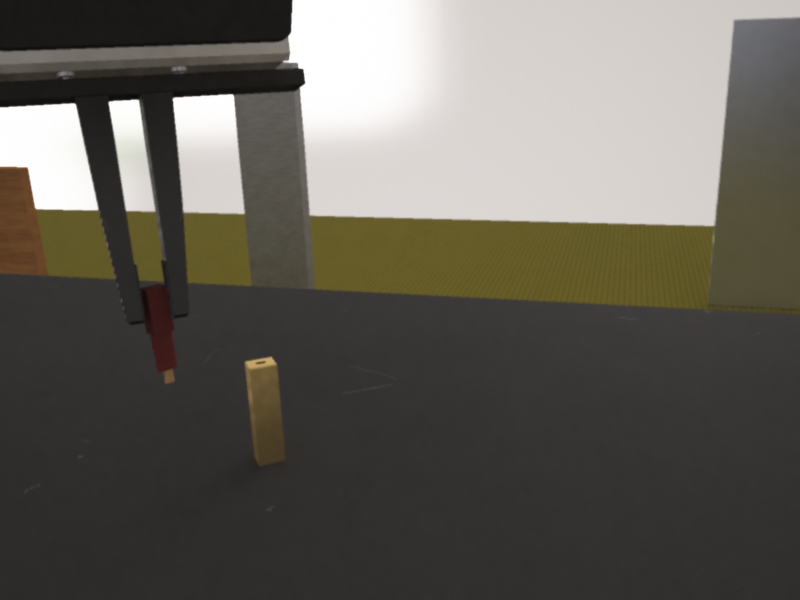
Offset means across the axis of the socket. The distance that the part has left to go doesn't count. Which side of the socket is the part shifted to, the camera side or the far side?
The camera side, 10 mm.
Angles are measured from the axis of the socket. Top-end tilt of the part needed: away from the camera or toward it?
The top end needs tilting 4.3° toward the camera.
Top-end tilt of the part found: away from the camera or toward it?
The top end is tilted 4.3° away from the camera.
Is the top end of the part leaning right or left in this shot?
Left.
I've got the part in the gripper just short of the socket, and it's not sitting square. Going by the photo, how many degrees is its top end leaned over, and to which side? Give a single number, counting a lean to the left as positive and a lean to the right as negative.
2.7°
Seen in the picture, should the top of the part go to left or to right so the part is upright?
right
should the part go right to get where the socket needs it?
yes
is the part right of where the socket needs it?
no
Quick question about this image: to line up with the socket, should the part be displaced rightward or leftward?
It should be displaced rightward.
